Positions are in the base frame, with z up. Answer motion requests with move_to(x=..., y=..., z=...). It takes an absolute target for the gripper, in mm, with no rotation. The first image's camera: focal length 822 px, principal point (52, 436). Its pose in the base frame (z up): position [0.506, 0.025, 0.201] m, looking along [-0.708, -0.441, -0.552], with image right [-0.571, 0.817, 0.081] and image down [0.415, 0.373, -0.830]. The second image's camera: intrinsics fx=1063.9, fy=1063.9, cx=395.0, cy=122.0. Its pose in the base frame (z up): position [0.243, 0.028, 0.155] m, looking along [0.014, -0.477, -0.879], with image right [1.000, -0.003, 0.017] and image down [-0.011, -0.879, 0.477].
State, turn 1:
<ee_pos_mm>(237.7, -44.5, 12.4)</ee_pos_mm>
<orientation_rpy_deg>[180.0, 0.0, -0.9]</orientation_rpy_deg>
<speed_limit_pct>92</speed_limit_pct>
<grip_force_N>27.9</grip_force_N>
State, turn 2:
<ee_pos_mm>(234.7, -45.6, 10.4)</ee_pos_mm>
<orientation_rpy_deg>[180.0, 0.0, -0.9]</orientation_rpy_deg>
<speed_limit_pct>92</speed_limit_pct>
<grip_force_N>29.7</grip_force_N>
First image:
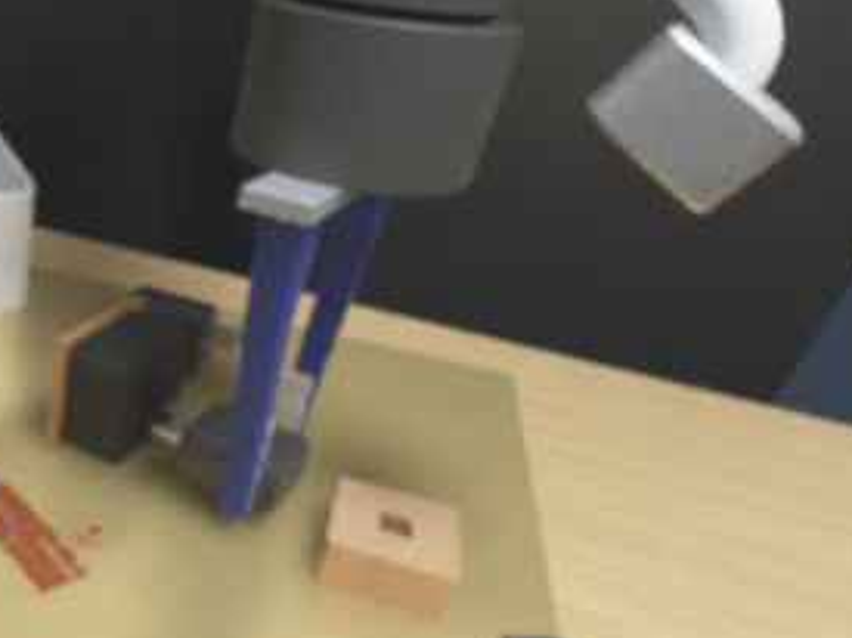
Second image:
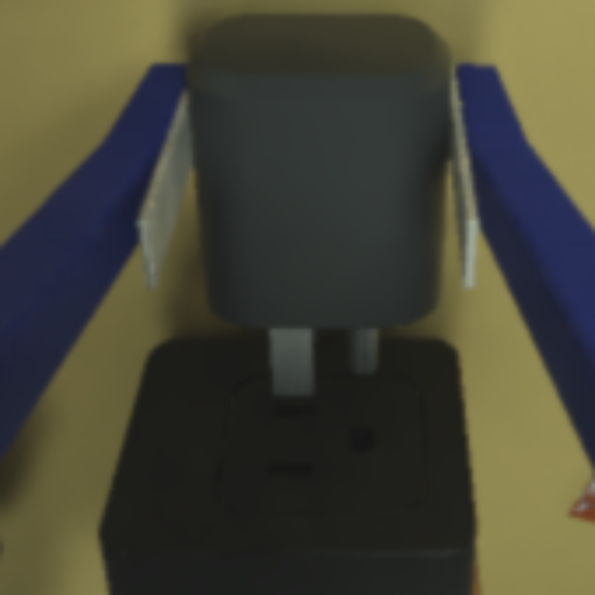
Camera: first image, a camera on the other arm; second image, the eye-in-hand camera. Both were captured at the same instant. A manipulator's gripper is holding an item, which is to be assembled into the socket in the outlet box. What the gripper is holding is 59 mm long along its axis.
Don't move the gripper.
move_to(x=234.7, y=-45.6, z=10.4)
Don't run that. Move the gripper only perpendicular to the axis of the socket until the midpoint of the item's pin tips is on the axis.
move_to(x=234.5, y=-45.6, z=19.2)
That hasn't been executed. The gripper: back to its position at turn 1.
move_to(x=237.7, y=-44.5, z=12.4)
